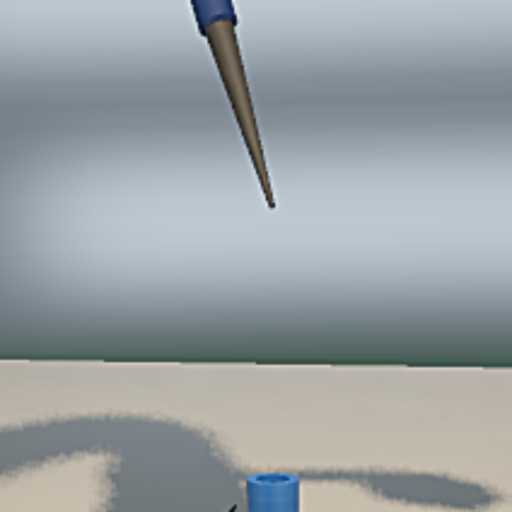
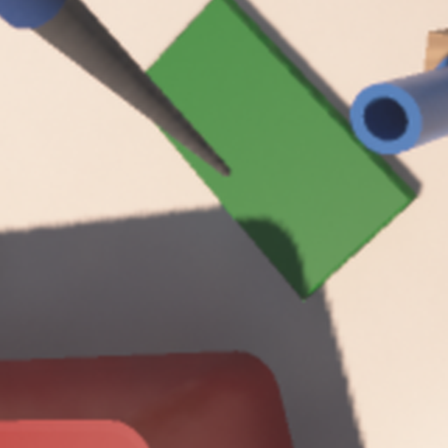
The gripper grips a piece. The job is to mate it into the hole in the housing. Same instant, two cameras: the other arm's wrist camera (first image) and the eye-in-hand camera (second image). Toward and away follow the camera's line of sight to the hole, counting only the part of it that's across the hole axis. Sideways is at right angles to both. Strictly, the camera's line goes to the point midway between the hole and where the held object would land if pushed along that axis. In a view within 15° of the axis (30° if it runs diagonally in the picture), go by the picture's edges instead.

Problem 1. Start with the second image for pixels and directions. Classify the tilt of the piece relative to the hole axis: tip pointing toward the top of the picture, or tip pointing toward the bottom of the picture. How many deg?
Down, 31 degrees
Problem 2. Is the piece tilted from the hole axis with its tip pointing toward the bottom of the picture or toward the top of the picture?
Down
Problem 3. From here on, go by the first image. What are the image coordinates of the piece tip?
(272, 207)
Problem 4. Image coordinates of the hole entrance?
(272, 478)
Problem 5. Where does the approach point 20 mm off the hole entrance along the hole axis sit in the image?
(272, 392)
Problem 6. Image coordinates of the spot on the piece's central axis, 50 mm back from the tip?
(216, 20)
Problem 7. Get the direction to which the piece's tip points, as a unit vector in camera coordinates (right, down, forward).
[0.24, 0.91, -0.33]
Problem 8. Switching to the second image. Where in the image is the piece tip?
(226, 171)
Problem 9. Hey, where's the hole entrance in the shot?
(385, 118)
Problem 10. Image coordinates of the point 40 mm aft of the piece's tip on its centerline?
(72, 28)
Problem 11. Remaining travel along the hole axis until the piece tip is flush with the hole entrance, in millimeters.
61.6 mm
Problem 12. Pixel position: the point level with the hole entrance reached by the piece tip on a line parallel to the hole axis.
(386, 122)
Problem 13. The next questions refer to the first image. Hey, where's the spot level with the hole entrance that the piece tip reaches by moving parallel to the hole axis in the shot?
(274, 479)
